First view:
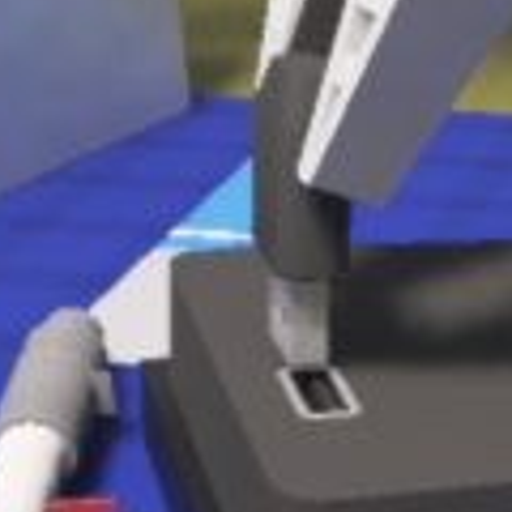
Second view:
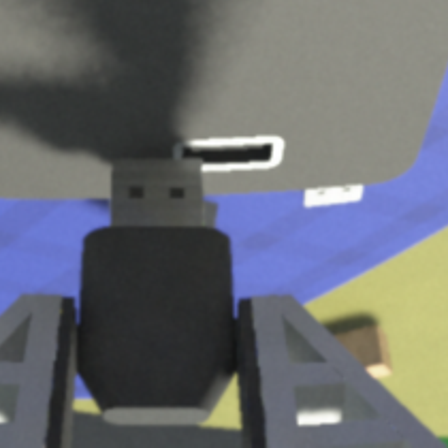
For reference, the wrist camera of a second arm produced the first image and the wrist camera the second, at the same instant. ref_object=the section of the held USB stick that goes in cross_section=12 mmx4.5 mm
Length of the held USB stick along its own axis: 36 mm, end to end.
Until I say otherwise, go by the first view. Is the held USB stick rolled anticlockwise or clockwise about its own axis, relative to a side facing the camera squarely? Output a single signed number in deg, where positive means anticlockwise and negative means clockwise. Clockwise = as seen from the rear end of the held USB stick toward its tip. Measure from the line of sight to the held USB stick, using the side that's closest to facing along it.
13
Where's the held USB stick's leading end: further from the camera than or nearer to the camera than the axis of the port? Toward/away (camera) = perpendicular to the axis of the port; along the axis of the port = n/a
Further
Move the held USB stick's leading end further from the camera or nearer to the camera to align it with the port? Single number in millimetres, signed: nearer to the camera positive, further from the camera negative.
9
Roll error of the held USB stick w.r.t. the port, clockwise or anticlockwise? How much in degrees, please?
0°
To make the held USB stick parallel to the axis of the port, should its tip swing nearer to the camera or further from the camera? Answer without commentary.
Further
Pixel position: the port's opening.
(318, 391)
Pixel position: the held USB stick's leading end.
(298, 349)
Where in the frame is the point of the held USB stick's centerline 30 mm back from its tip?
(302, 113)
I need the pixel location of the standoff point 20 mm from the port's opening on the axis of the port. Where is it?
(323, 234)
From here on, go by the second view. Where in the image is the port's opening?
(227, 154)
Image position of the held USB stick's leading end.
(157, 166)
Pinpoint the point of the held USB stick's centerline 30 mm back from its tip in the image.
(156, 370)
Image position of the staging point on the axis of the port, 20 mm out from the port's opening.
(241, 282)
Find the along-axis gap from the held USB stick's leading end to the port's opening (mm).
1 mm
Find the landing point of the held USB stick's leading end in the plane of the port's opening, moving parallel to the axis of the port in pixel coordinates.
(156, 158)
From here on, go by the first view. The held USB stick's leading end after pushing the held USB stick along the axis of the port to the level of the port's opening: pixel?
(298, 360)
